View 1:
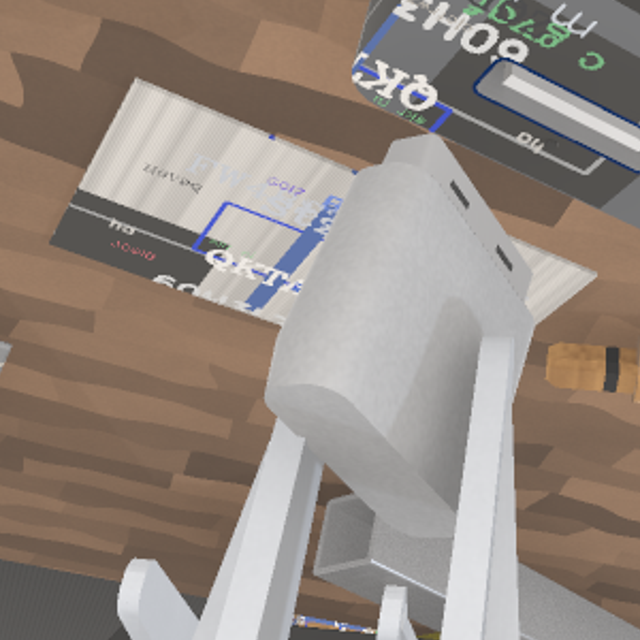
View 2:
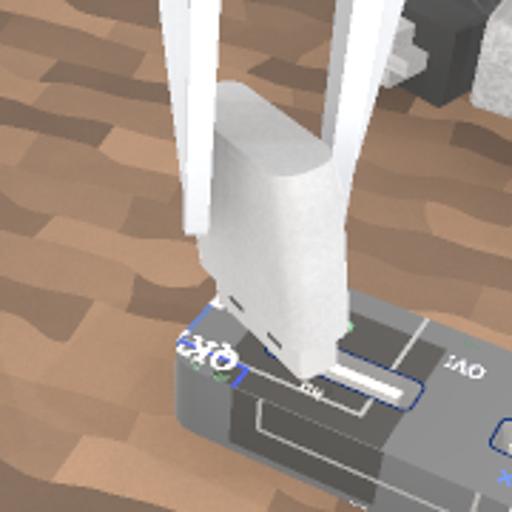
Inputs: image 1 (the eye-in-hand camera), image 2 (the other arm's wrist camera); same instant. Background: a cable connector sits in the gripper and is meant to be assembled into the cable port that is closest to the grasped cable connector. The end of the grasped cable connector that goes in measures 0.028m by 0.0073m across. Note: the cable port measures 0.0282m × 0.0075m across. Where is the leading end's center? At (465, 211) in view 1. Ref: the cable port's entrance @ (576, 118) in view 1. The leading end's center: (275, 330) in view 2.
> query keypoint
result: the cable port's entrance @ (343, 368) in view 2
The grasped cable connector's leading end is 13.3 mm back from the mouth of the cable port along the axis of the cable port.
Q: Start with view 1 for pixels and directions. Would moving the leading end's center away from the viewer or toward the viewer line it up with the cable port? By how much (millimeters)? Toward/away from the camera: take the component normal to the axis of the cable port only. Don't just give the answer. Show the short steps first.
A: View 1: leading end at (465, 211), cable port at (576, 118)
View 2: leading end at (275, 330), cable port at (343, 368)
Let g be the gap along the axis, d the offset away from view 1's camera, and s the offset to the right in view 1
s ≈ -13.1 mm
In view 1 it looks 13.4 mm out along the axis: 0.74 g + 0.67 d + 0.04 s = 13.4
In view 2 it looks 4.5 mm out along the axis: 0.73 g - 0.68 d + 0.09 s = 4.5
Solving: g = 13.4 mm, d = 6.0 mm
=> Toward, 6.0 mm
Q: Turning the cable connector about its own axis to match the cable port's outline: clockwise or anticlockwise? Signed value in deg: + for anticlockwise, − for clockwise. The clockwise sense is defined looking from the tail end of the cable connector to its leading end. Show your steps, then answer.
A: Across its leading end, its midline runs from (442, 215) to (489, 207)
Matched to the cable port, that would run from (452, 224) to (479, 198)
So it's rolled about 30° clockwise
=> 30
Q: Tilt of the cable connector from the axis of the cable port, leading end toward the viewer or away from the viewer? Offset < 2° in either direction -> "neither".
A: Away
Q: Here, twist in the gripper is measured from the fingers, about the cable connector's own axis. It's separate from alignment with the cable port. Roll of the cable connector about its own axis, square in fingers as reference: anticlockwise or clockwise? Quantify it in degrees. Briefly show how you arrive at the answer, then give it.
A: Across its leading end, its midline runs from (442, 215) to (489, 207)
Square in the fingers, that would run from (439, 206) to (493, 216)
So it's rolled about 26° anticlockwise
=> Anticlockwise, 26°
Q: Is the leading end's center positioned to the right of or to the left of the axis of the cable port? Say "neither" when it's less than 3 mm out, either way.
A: Left
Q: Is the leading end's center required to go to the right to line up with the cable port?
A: Yes
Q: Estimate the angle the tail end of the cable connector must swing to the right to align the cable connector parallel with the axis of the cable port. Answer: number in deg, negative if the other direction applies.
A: 9
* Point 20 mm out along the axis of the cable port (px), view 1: (566, 238)
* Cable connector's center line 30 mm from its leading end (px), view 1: (393, 404)
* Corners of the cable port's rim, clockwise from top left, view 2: (283, 327), (424, 385), (407, 411), (264, 351)
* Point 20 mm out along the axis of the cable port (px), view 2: (357, 281)
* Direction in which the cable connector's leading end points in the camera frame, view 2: [0.09, 0.72, 0.69]
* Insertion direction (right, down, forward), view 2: [-0.06, 0.67, 0.74]
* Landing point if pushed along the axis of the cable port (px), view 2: (270, 387)
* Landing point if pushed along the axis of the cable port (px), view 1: (478, 135)
